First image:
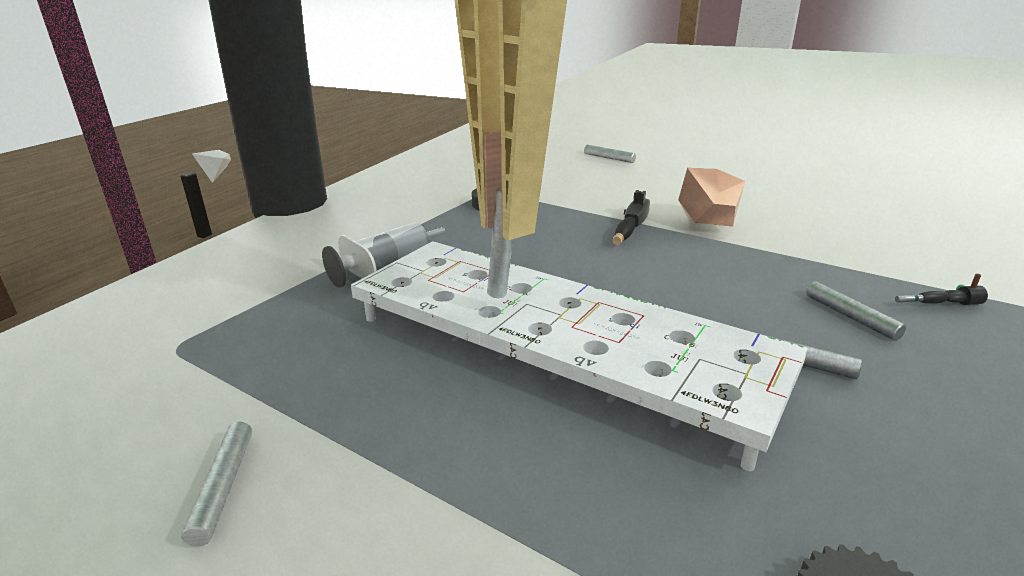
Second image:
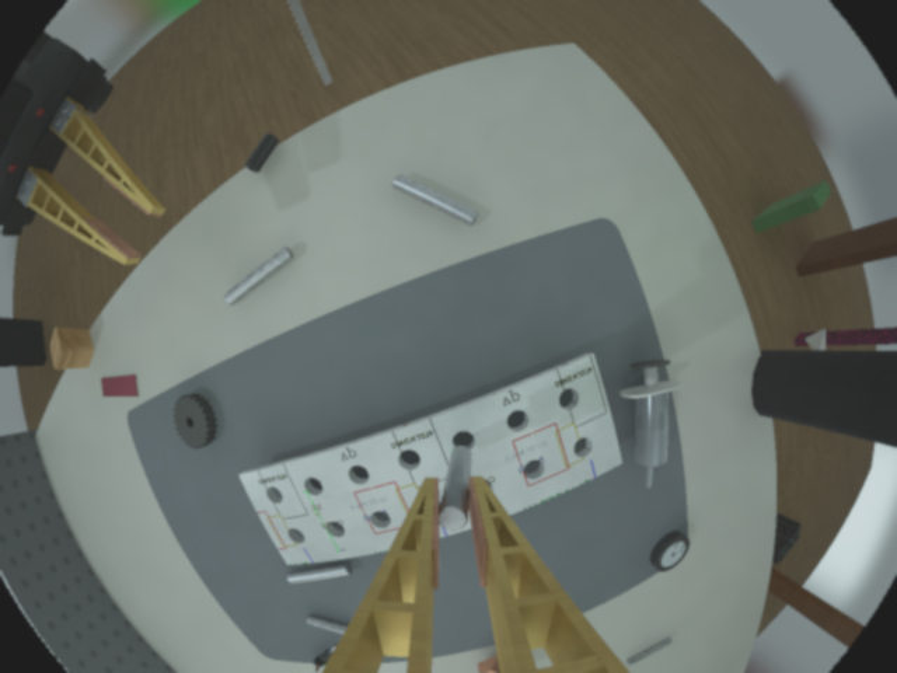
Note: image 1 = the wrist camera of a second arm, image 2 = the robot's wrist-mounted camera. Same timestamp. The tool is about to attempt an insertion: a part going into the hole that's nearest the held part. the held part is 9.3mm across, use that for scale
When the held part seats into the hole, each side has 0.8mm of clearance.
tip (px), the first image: x=496, y=293
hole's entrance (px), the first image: x=489, y=311
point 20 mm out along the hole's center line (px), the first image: x=488, y=274
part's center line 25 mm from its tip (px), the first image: x=501, y=245
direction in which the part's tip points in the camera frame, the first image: [-0.10, 0.85, 0.51]
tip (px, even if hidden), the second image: x=461, y=454
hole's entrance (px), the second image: x=463, y=441
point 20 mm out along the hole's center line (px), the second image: x=466, y=455
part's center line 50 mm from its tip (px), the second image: x=452, y=516
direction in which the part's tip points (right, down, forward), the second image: [0.09, -0.04, 1.00]
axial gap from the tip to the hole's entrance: 9.3 mm
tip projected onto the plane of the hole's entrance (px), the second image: x=460, y=448
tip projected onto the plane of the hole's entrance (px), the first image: x=497, y=310

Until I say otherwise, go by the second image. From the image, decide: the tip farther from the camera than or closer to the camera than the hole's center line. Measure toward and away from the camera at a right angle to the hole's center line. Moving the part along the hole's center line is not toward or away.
farther

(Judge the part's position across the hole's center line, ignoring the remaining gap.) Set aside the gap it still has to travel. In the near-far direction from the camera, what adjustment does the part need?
Move it nearer the camera.

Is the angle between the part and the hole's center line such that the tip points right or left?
right

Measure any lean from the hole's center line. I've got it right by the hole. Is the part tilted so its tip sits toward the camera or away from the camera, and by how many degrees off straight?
Tip toward the camera, 3°

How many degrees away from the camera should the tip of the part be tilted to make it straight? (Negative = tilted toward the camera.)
3°
